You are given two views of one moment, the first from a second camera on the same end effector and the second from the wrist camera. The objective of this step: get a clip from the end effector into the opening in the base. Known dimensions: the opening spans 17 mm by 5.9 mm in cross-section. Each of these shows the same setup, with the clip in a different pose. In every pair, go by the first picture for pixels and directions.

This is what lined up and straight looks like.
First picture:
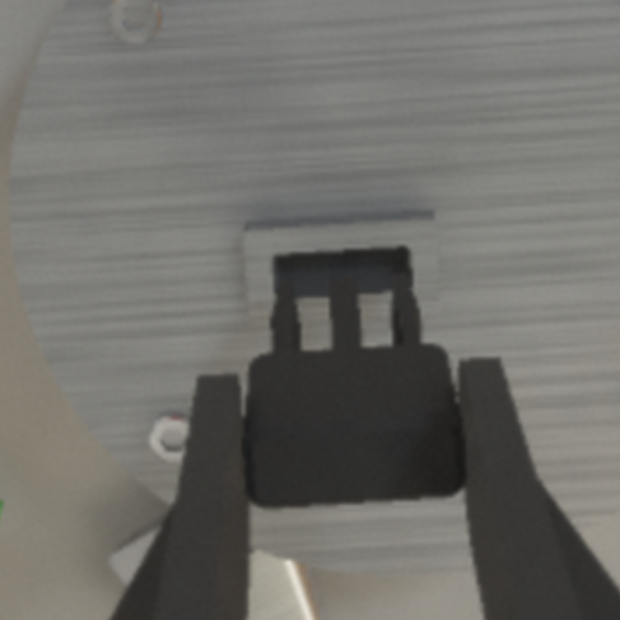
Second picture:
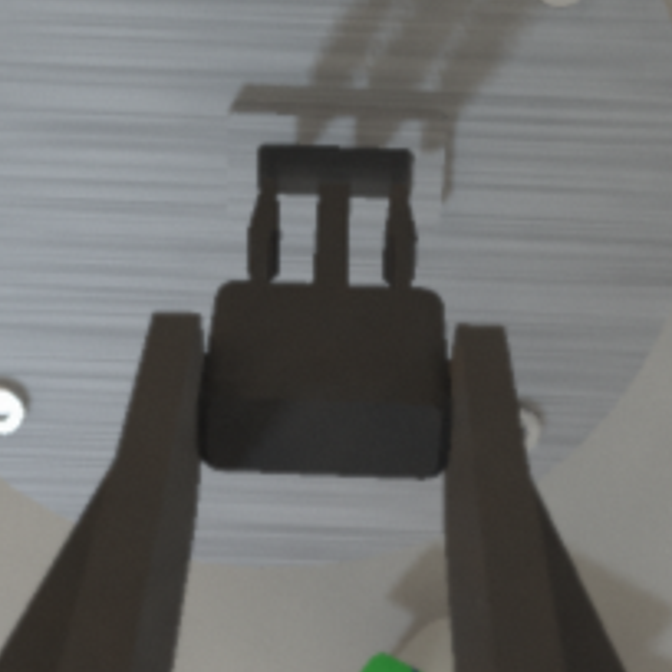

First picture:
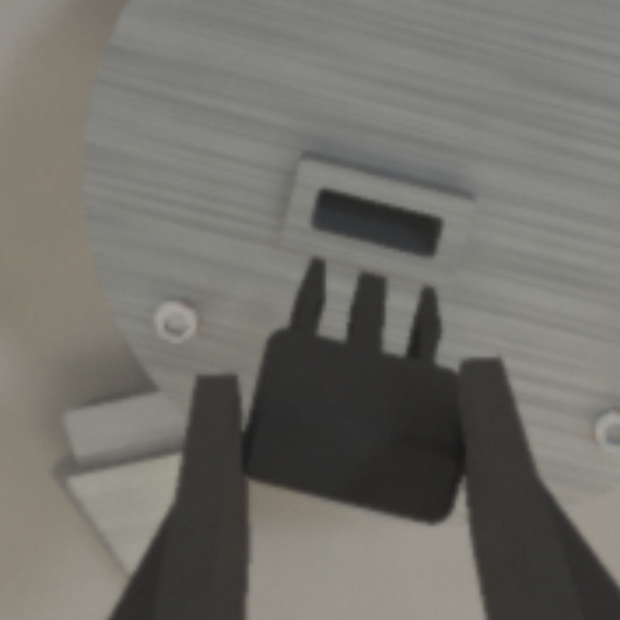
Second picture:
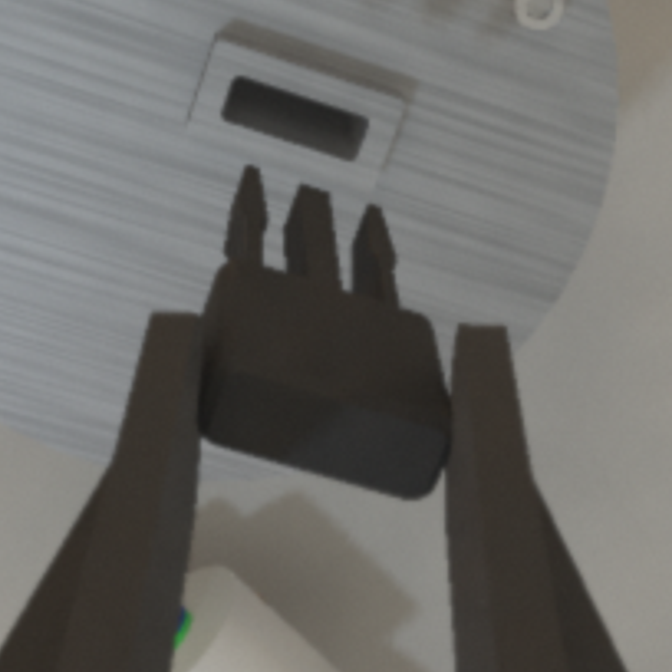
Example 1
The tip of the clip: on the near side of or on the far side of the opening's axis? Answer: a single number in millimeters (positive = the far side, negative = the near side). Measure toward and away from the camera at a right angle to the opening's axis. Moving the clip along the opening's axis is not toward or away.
0.0

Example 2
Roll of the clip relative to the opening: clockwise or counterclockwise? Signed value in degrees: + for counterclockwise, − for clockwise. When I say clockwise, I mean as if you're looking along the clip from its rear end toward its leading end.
0

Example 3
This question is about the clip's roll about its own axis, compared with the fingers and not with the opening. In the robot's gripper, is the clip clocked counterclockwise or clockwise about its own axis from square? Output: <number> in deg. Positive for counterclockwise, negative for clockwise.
-17

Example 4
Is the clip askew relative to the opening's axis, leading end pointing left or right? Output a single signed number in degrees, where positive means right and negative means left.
0

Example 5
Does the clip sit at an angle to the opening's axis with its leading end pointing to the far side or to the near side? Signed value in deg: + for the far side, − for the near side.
0

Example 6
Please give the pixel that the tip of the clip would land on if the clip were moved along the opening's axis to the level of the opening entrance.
[375, 223]

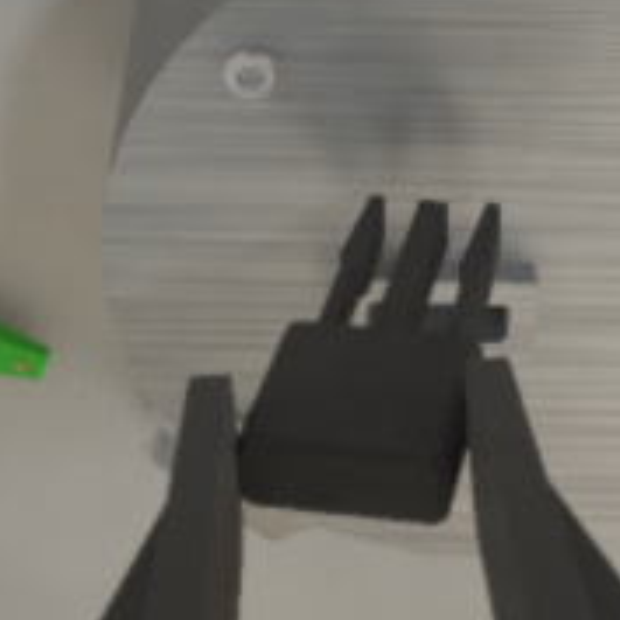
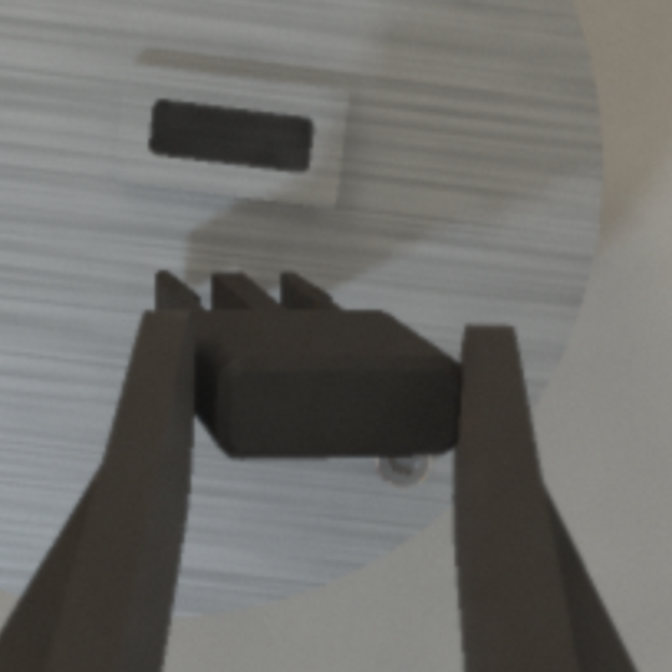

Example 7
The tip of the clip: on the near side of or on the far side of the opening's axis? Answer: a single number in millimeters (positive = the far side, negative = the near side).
-16.6

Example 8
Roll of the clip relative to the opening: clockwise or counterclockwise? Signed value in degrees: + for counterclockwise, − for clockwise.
5

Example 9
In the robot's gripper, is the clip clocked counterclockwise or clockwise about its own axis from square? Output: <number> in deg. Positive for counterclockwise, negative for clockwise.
0

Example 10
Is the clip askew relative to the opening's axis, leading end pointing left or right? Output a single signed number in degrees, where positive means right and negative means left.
13

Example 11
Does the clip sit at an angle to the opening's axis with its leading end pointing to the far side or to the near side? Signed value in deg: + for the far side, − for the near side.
6

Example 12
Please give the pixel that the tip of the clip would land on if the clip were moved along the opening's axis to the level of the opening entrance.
[434, 208]
